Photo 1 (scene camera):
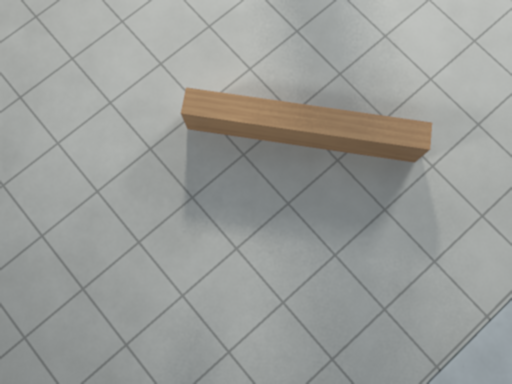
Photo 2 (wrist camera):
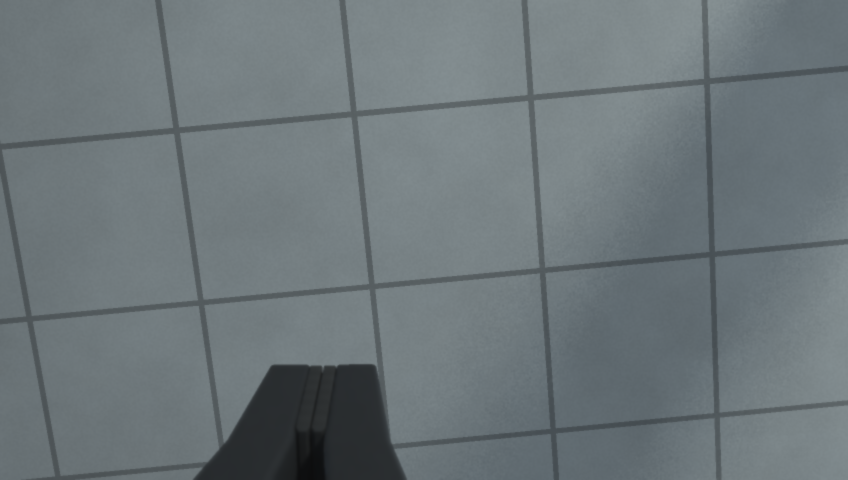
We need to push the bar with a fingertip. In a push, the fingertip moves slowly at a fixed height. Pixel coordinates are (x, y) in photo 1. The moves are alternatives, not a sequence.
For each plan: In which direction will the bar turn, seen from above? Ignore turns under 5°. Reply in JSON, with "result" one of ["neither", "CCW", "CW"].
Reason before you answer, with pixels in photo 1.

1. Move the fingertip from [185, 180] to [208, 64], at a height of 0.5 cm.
Center of mass: [303, 126]
Looking along the push, its line passes 7.8 cm left of the center of mass.
Pushing on the left turns it clockwise.
Answer: {"result": "CW"}

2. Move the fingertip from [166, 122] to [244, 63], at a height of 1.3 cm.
Center of mass: [303, 126]
Looking along the push, its line passes 6.7 cm left of the center of mass.
Pushing on the left turns it clockwise.
Answer: {"result": "CW"}
